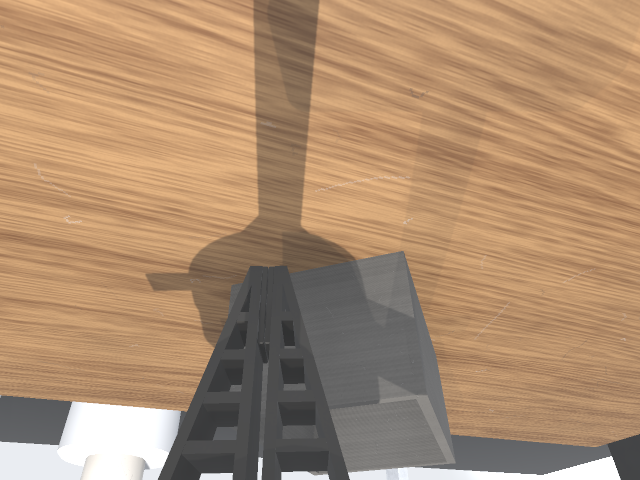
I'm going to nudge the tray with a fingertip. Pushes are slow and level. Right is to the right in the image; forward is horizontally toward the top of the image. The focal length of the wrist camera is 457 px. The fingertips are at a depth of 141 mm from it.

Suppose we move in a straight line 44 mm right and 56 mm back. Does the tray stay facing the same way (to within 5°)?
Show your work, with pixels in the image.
The push goes from [270, 278] to [390, 351].
In the image, it goes mostly right.
The center of mass is at [351, 369]. Projected to the push's height, it's at [352, 385].
The push's line passes above the center of mass.
Pushing right, above the center of mass, turns it clockwise.
Answer: No

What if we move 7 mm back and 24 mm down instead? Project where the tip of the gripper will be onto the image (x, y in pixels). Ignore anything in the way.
[275, 232]

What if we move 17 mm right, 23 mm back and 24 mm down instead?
[322, 258]

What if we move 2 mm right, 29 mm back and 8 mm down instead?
[284, 303]

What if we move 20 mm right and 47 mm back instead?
[332, 342]

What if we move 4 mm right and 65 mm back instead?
[292, 361]

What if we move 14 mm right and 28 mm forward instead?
[314, 220]

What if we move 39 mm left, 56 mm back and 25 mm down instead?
[195, 300]
